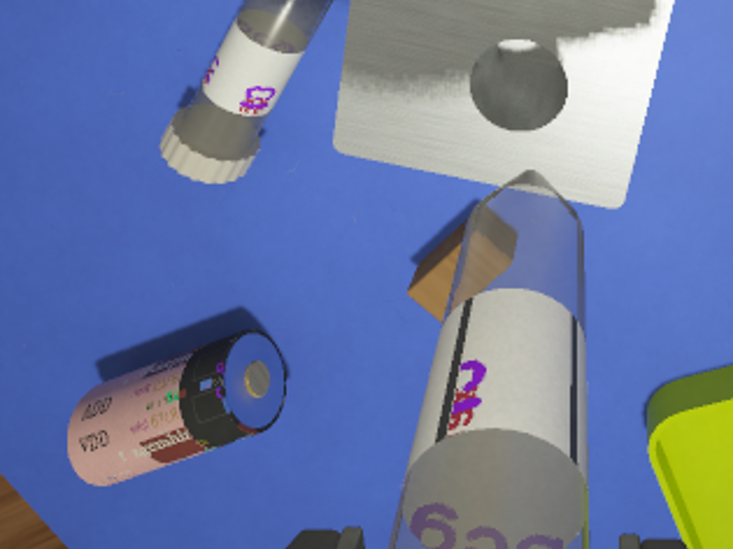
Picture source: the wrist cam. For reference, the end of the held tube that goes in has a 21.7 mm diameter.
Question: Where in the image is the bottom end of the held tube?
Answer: [530, 181]

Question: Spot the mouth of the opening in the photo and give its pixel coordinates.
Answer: [518, 86]

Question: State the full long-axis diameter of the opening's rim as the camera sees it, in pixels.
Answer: 99

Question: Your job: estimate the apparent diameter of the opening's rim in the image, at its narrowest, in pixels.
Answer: 91

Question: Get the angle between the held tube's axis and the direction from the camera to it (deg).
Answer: 31

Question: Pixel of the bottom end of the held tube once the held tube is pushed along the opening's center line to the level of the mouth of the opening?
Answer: [547, 107]

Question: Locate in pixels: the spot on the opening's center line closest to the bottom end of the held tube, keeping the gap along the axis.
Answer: [495, 156]

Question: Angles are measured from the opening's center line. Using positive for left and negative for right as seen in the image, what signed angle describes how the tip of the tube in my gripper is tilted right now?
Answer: 3°

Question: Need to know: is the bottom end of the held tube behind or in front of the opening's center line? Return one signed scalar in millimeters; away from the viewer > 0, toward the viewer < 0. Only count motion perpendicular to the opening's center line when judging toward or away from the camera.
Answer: +3.6

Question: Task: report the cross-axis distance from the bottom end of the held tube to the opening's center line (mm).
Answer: 9.1
